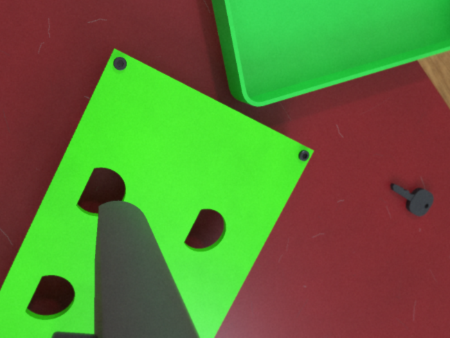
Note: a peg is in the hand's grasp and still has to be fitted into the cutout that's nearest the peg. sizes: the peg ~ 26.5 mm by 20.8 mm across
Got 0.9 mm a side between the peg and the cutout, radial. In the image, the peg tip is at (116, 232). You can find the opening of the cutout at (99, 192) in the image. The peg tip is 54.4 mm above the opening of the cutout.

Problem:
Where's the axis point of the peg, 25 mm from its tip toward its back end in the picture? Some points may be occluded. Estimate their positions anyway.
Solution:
(120, 258)
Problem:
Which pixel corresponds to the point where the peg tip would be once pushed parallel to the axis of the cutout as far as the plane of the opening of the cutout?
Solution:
(109, 184)
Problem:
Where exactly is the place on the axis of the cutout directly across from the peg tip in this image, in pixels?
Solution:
(102, 243)
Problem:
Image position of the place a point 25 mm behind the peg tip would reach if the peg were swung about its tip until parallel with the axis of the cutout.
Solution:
(120, 268)
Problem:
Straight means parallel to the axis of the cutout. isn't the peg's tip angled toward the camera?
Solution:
no
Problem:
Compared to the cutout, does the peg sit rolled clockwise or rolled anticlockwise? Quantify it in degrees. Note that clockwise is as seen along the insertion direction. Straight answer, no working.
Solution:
20 deg anticlockwise
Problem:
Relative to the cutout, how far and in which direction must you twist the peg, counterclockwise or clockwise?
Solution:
Twist it 20° clockwise.
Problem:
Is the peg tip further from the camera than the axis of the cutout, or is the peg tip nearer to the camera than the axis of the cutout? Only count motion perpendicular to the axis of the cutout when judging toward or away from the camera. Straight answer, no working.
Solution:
nearer
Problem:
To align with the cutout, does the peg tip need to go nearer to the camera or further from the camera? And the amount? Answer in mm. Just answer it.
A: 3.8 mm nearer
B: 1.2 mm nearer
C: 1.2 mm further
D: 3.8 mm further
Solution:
D
